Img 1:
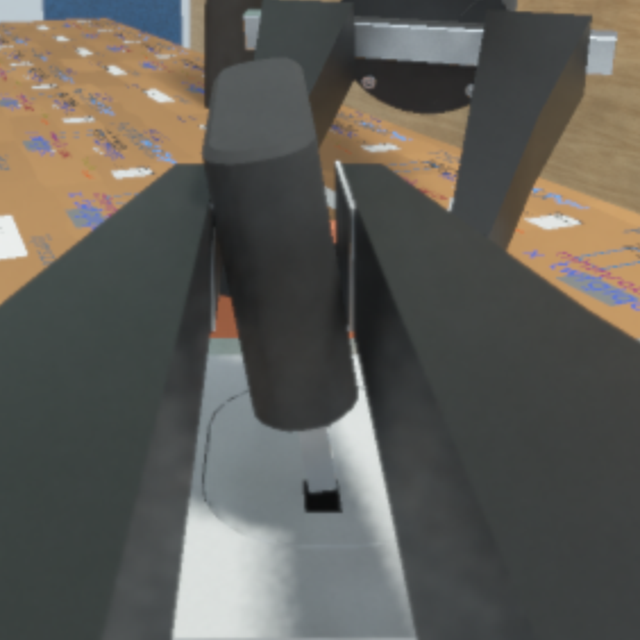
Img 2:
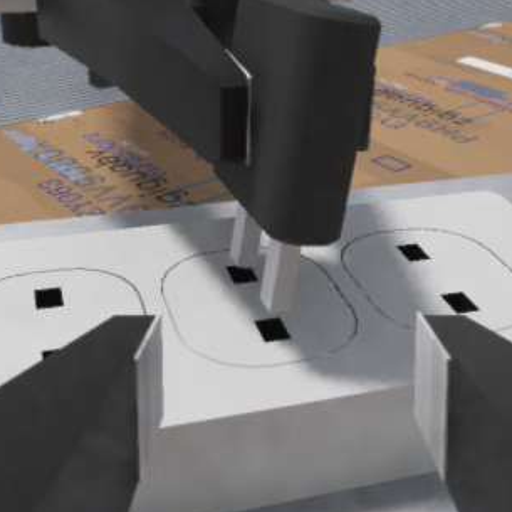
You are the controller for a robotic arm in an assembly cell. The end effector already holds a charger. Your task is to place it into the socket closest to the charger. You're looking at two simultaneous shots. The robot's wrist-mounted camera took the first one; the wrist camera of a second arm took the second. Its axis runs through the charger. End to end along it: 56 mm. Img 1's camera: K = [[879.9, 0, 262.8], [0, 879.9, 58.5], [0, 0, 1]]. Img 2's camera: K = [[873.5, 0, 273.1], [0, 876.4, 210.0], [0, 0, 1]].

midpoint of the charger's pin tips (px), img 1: [317, 429]
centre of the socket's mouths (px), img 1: [317, 452]
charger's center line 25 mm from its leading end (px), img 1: [291, 289]
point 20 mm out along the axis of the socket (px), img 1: [318, 333]
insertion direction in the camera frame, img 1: [0.00, 0.99, 0.13]
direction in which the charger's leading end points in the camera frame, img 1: [0.17, 0.96, 0.24]
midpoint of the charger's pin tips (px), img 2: [257, 284]
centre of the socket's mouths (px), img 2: [256, 300]
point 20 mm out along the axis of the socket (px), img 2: [258, 210]
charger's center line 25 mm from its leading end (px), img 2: [277, 163]
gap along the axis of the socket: 4 mm
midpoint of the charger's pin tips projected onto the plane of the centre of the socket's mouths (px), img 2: [256, 300]
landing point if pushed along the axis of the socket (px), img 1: [316, 451]
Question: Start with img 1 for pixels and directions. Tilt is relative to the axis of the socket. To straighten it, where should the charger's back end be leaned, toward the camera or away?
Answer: It should be leaned away from the camera.
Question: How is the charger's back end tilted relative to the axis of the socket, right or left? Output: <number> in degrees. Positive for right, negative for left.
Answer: -9.4
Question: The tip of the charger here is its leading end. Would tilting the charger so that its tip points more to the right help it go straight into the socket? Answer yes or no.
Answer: no
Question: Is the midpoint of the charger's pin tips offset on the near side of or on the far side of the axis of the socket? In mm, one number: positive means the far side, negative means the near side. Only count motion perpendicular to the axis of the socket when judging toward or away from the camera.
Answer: 0
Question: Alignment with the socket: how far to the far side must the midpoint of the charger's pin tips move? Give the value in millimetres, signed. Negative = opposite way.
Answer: 0
